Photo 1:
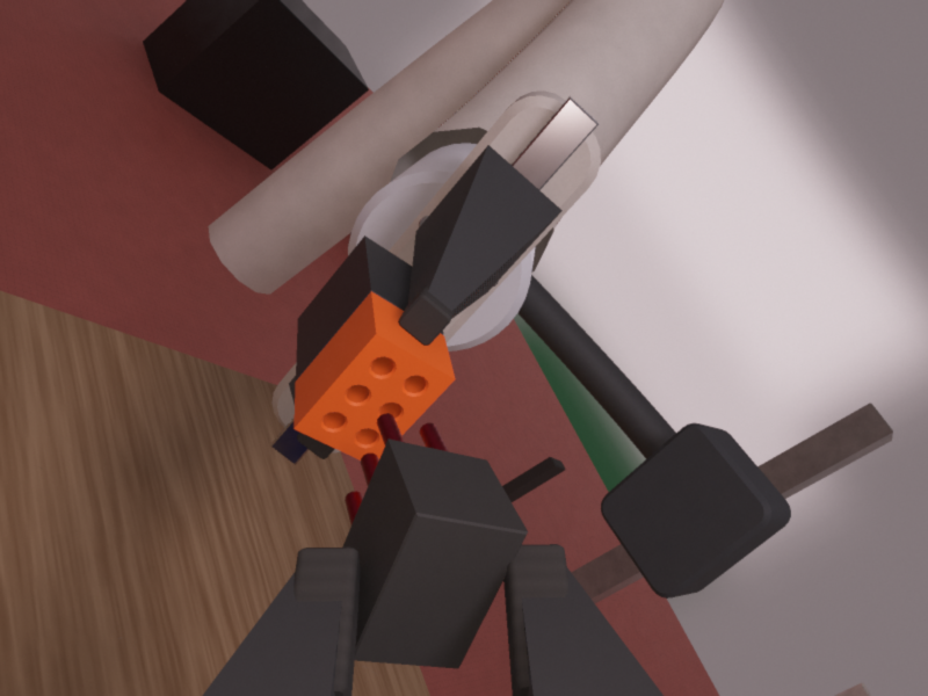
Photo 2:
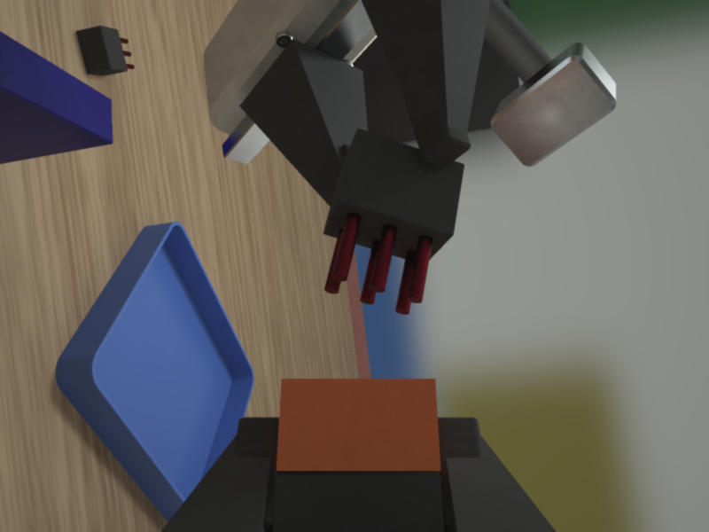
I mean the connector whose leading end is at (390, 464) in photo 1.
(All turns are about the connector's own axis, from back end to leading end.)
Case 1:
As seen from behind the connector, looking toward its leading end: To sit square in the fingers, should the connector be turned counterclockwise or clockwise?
Counterclockwise

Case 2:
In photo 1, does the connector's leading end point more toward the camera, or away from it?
Away
